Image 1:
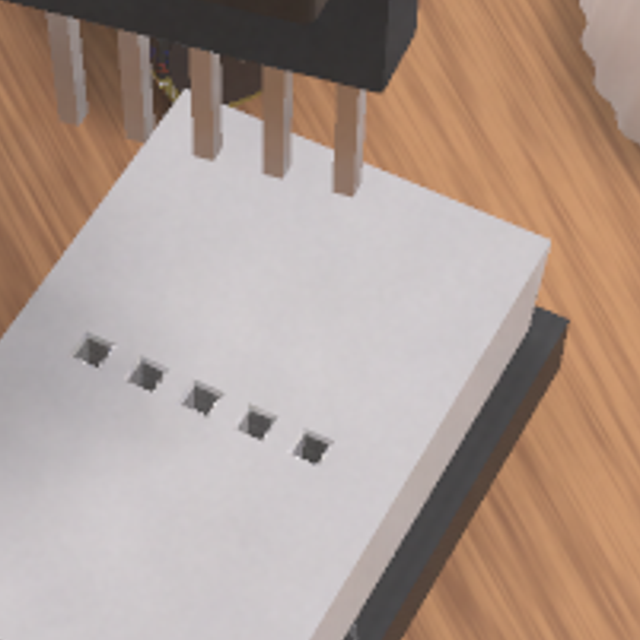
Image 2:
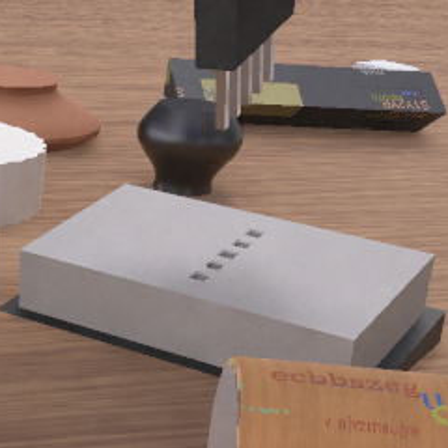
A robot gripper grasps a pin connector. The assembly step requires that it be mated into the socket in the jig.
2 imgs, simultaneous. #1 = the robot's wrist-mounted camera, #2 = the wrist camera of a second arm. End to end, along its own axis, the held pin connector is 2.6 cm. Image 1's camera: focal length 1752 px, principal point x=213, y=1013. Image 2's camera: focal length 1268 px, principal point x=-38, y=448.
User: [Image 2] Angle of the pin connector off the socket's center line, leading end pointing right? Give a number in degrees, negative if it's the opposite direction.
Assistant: 5
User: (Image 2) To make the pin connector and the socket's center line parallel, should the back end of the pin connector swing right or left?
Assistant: right
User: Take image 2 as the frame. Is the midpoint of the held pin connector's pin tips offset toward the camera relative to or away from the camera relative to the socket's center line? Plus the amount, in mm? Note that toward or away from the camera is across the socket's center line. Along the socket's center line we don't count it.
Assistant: 0 mm
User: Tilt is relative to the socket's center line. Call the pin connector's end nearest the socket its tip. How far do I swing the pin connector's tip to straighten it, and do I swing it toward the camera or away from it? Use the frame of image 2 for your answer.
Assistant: 3°, toward the camera
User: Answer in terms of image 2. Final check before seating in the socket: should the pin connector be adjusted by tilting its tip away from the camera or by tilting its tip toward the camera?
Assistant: It should be adjusted by tilting its tip 3° toward the camera.
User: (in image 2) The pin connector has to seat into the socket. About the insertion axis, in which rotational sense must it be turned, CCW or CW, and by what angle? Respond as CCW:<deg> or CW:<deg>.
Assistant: CW:6
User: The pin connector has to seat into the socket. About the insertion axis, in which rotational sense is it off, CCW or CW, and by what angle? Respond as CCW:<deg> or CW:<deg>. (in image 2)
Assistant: CCW:6
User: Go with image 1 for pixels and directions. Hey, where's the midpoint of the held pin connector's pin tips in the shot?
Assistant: x=207, y=151
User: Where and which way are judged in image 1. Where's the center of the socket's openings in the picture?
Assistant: x=200, y=398
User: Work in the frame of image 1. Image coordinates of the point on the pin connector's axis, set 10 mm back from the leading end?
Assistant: x=203, y=13
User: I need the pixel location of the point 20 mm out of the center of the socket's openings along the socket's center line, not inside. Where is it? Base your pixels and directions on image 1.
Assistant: x=204, y=206
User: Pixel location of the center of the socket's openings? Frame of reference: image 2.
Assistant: x=228, y=254
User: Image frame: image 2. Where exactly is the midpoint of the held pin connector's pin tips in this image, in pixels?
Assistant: x=245, y=103
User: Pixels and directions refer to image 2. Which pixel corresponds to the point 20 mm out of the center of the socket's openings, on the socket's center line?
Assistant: x=241, y=135
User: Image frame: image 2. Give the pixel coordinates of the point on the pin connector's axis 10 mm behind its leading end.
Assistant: x=246, y=38
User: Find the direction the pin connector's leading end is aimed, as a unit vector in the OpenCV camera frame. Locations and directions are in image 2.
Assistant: [0.11, 0.82, 0.57]
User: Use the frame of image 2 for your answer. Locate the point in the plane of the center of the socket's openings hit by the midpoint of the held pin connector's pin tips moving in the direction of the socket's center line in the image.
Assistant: x=228, y=253
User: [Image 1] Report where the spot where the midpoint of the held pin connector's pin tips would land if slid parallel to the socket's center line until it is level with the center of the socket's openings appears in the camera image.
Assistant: x=202, y=399
